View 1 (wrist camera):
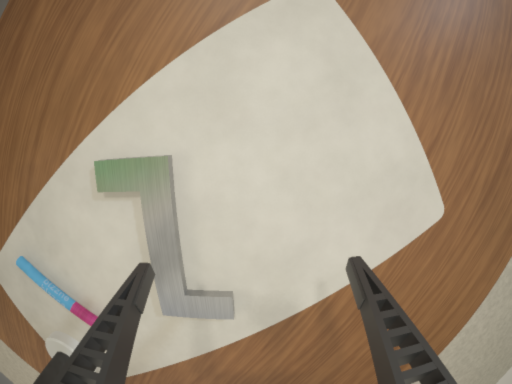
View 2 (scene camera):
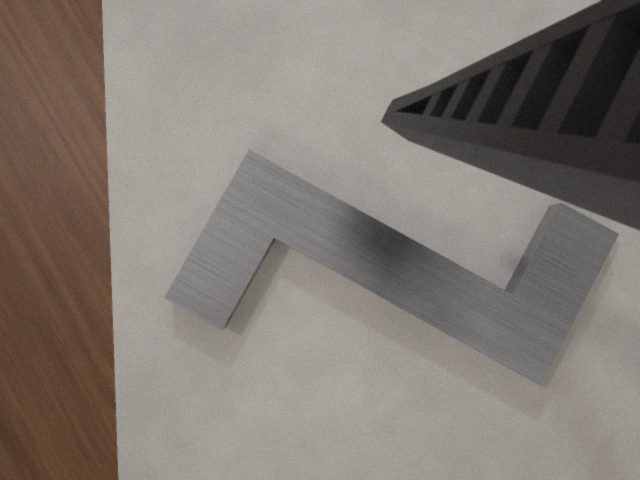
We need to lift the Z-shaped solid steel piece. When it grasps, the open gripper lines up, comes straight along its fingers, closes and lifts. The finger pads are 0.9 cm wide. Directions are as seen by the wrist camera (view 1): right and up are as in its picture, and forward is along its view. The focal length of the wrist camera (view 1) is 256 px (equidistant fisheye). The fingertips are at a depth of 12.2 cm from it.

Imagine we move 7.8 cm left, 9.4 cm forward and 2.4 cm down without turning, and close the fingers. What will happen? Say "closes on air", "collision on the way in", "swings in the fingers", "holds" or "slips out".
holds

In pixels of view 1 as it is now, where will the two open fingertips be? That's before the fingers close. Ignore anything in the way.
(119, 258) and (219, 261)

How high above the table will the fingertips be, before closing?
0.9 cm

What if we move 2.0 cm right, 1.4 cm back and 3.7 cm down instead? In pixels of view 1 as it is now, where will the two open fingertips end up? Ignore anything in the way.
(188, 346) and (383, 333)

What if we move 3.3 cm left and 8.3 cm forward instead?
(154, 238) and (271, 236)
